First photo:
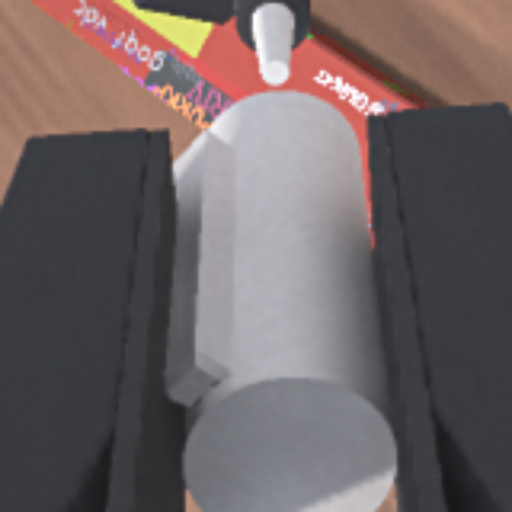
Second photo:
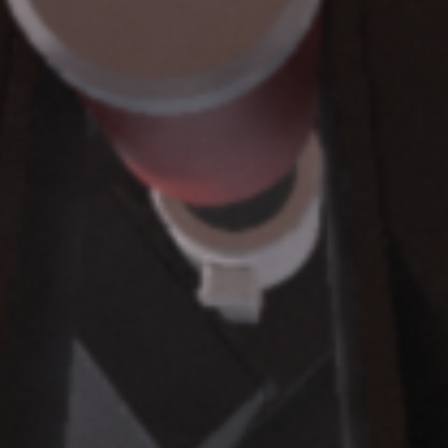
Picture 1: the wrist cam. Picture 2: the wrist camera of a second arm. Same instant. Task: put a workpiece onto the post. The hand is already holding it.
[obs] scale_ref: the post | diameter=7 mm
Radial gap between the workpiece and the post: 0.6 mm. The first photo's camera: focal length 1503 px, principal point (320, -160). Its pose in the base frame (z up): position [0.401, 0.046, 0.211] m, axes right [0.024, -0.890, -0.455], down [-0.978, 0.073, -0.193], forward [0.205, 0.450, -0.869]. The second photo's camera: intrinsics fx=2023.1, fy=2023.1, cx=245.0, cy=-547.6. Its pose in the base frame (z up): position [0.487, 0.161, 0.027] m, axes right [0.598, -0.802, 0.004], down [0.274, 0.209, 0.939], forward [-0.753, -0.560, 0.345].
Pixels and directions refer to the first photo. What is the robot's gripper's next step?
It's lined up and straight, so push it straight on.
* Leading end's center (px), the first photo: (280, 158)
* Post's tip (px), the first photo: (275, 73)
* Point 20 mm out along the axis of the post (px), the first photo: (282, 226)
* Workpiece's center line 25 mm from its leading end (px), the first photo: (288, 409)
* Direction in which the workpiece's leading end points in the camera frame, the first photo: [-0.04, -0.36, 0.93]
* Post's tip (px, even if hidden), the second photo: (228, 145)
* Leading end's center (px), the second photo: (235, 164)
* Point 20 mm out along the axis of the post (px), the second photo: (240, 183)
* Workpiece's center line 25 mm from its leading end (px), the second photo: (245, 206)
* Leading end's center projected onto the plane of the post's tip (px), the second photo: (227, 141)
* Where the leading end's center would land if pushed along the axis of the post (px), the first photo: (276, 75)
